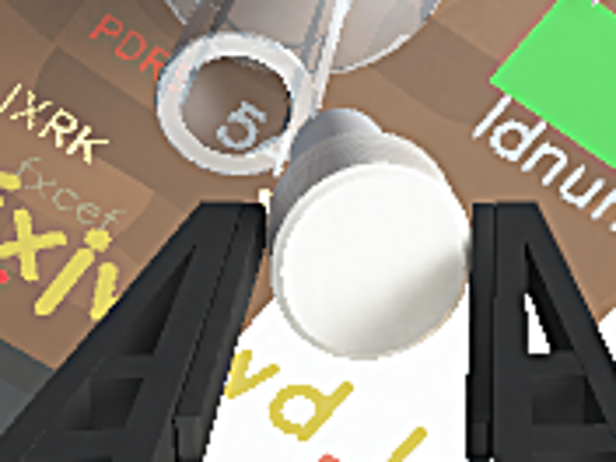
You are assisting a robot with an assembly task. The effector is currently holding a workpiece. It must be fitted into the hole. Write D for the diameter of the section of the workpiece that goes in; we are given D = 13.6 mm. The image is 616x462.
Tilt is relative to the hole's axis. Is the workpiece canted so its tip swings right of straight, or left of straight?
Left

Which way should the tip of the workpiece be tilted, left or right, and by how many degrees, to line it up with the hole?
Right, 7 degrees

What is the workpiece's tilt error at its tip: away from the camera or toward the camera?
The tip is off by 17° away from the camera.

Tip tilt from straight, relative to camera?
17° away from the camera.

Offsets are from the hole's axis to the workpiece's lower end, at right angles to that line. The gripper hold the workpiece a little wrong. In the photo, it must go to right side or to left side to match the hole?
Left side

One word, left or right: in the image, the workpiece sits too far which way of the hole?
right

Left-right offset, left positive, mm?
-13.6 mm
